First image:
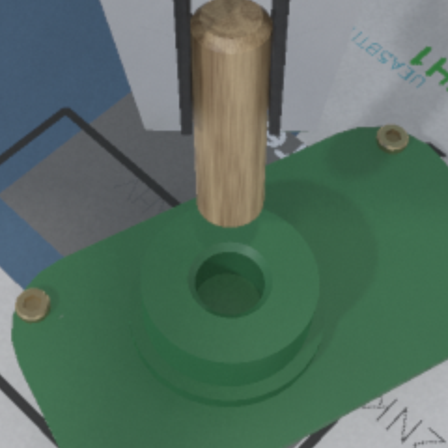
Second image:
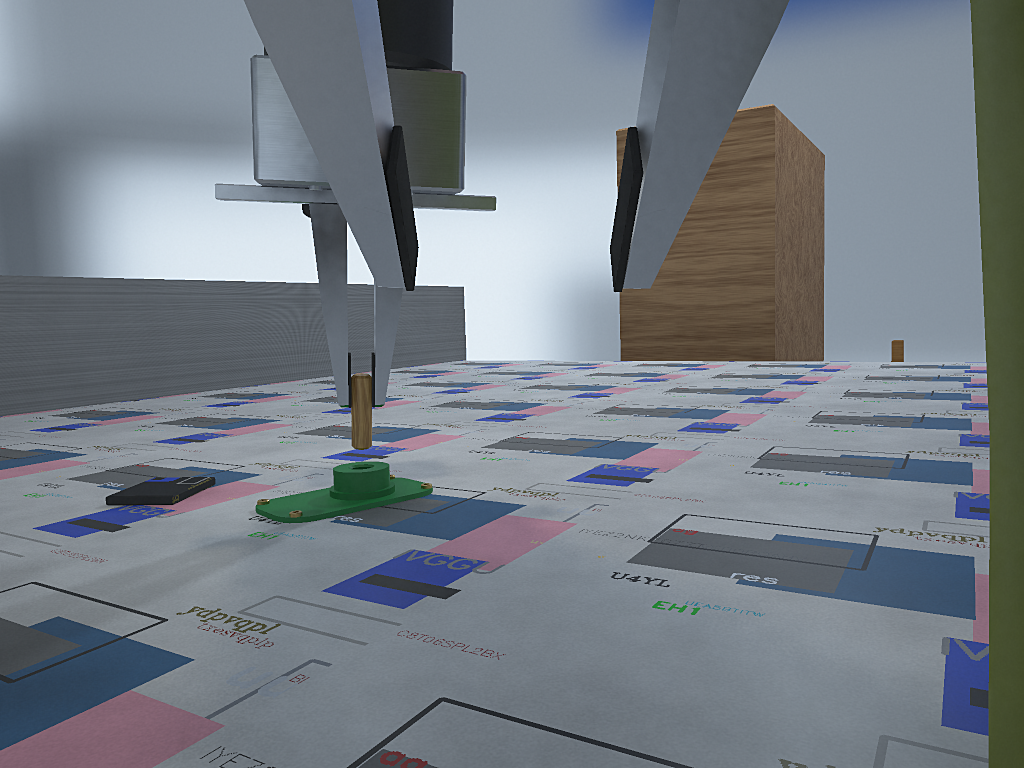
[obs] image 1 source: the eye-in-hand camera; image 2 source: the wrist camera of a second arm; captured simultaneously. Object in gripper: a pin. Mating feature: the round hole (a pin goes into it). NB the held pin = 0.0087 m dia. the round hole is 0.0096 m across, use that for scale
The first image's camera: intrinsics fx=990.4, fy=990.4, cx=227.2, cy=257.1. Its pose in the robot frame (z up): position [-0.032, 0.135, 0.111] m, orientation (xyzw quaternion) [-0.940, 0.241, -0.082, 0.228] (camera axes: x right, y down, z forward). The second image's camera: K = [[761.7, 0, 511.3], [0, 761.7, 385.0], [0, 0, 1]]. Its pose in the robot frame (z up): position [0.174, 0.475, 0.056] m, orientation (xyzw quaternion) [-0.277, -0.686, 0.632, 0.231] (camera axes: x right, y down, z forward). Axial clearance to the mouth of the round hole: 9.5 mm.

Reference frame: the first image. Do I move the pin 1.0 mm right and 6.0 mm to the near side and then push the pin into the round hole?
No. Tilt the pin's upper end 3° right and 6° to the near side, pivoting on its leading end. Then make that move, and push it straight in.
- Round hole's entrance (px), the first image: [230, 279]
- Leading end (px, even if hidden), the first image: [230, 205]
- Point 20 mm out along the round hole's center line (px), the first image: [238, 203]
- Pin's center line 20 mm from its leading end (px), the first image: [230, 98]
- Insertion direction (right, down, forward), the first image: [-0.04, 0.47, 0.88]
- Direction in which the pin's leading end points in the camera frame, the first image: [0.00, 0.57, 0.82]
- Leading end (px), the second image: [361, 447]
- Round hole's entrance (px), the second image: [361, 466]
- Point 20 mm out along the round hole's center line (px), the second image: [359, 421]
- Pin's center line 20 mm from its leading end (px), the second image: [361, 402]
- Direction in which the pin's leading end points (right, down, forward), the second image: [-0.03, 0.98, 0.19]
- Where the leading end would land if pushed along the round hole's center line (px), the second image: [362, 469]
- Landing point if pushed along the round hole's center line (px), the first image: [226, 240]
